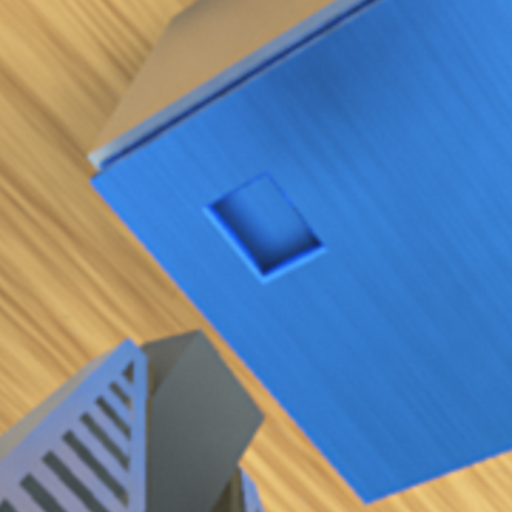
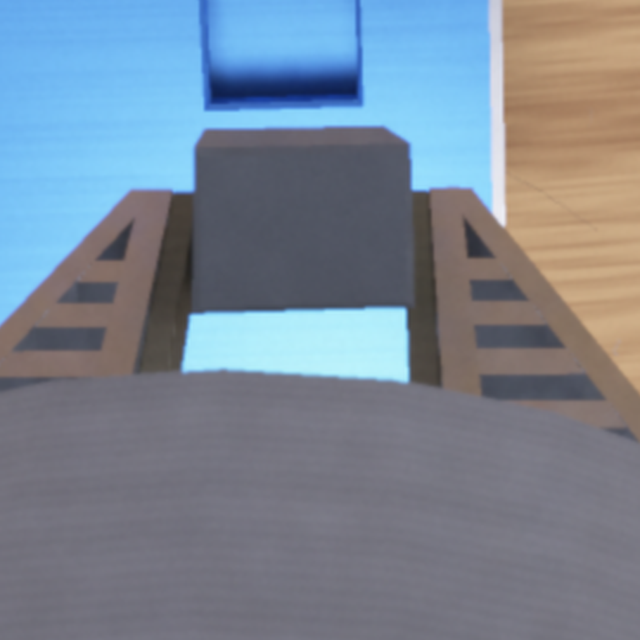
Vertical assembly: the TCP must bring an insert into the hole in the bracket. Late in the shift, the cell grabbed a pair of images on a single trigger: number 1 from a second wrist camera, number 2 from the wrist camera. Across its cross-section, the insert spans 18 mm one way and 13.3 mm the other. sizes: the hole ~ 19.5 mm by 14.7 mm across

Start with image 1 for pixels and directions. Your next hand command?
Tilt the insert's back end 15 deg right and 10 deg to the near side, pivoting on its tip. Move the insert 3 mm right and 2 mm to the far side. Then guide it straight in.
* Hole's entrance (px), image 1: (264, 229)
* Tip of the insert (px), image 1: (205, 376)
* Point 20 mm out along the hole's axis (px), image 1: (249, 289)
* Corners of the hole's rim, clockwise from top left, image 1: (206, 209), (266, 175), (323, 249), (263, 279)
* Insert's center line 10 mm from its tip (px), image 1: (174, 423)
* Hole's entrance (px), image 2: (281, 50)
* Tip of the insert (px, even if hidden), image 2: (294, 193)
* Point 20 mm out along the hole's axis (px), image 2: (272, 103)
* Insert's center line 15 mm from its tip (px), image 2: (298, 209)
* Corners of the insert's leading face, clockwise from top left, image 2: (210, 134), (376, 131), (378, 252), (210, 257)
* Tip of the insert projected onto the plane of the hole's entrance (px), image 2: (311, 46)
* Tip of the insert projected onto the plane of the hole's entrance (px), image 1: (251, 215)

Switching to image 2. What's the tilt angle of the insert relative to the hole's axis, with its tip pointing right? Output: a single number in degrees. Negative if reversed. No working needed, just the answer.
-2
